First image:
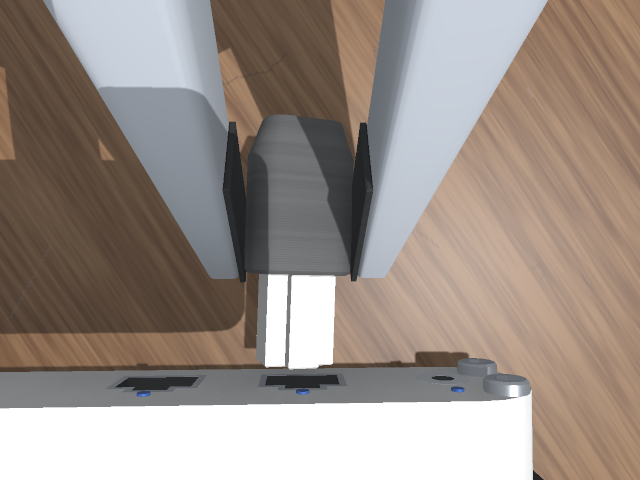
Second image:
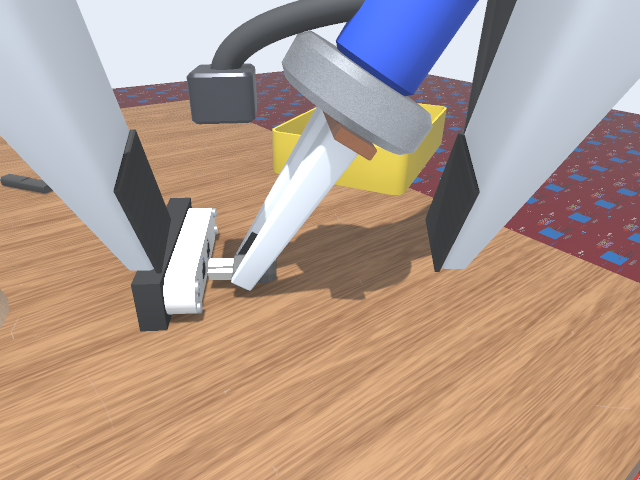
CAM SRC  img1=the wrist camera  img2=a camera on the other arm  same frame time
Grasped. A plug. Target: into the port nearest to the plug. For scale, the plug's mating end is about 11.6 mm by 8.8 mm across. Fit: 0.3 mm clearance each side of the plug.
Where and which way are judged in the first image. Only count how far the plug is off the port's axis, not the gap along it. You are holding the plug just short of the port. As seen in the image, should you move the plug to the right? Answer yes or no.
Yes
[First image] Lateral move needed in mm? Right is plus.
1.4 mm
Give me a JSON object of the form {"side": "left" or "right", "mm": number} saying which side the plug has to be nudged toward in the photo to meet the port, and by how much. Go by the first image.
{"side": "right", "mm": 1.4}
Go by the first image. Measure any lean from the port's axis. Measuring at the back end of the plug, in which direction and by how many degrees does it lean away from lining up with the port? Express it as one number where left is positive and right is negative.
-2.1°
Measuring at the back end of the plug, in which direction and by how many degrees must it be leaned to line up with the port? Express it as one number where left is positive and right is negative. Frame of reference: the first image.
+2.1°
